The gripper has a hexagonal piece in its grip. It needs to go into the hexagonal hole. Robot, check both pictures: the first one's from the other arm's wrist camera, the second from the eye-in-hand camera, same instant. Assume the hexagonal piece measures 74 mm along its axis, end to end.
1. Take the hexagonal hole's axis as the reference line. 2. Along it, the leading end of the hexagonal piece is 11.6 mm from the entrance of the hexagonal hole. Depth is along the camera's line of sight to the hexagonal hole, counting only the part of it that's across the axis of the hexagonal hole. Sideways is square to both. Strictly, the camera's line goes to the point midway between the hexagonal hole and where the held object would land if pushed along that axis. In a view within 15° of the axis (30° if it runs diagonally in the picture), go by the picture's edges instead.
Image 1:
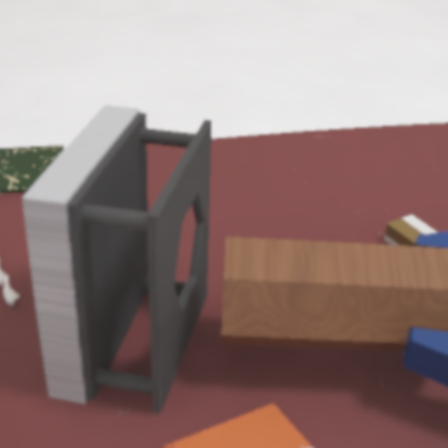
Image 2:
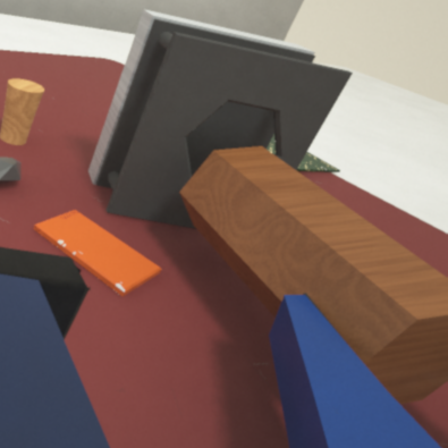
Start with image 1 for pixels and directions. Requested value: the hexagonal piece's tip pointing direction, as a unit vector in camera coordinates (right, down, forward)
[-1.00, -0.05, -0.02]

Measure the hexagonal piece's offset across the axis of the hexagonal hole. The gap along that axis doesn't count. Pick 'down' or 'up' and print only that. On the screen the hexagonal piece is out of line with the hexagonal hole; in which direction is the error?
down

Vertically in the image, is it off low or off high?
Low

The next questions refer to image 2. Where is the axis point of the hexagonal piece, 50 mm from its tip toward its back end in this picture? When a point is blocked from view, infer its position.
[337, 288]

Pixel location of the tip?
[226, 187]

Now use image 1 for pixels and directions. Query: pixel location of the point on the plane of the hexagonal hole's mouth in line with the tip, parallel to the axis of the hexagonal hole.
[187, 285]

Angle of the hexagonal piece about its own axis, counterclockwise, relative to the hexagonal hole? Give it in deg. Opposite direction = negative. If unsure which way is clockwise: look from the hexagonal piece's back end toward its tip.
+12

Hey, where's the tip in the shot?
[223, 291]

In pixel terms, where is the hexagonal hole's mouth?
[190, 252]

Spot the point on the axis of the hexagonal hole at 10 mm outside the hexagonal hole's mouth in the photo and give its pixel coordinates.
[221, 257]

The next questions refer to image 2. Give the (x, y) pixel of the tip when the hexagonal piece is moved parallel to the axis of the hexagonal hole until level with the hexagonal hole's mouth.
[213, 171]

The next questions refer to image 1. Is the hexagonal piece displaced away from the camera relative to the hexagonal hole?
Yes

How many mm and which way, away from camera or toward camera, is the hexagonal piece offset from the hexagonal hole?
4 mm away from the camera.

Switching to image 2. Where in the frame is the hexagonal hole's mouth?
[233, 147]

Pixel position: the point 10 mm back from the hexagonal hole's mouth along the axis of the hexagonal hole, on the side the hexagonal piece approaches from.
[246, 160]

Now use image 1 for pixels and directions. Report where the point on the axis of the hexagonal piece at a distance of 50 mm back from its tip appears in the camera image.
[383, 298]

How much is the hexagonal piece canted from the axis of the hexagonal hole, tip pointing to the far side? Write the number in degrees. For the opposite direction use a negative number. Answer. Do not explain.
-9

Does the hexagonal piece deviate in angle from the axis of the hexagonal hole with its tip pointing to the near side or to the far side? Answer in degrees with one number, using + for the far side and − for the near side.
-9

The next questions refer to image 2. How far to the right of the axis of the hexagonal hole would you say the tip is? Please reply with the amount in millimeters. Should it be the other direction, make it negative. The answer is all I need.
-10

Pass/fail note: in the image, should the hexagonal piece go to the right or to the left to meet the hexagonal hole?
To the right
